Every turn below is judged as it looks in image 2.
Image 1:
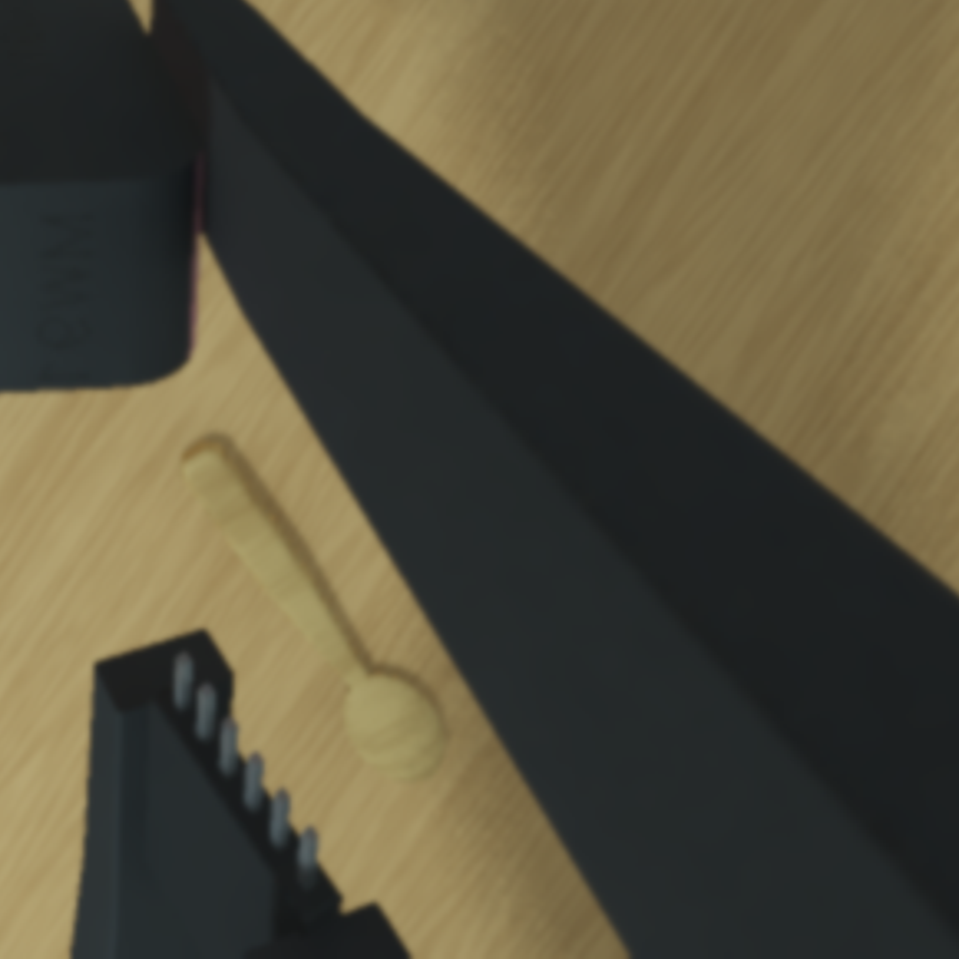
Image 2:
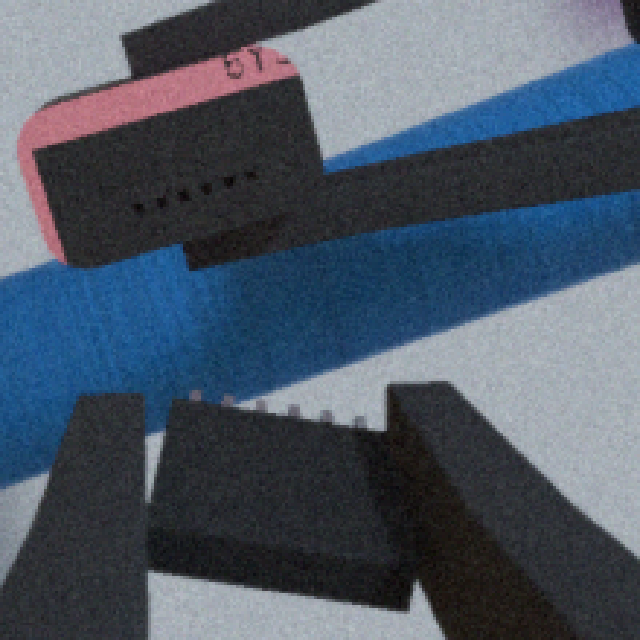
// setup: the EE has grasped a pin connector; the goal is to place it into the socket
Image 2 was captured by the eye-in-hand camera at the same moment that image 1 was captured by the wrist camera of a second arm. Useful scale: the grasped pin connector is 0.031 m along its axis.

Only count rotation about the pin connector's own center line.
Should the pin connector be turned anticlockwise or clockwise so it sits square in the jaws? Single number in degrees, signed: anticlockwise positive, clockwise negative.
9
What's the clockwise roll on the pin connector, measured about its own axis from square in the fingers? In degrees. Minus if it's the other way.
9
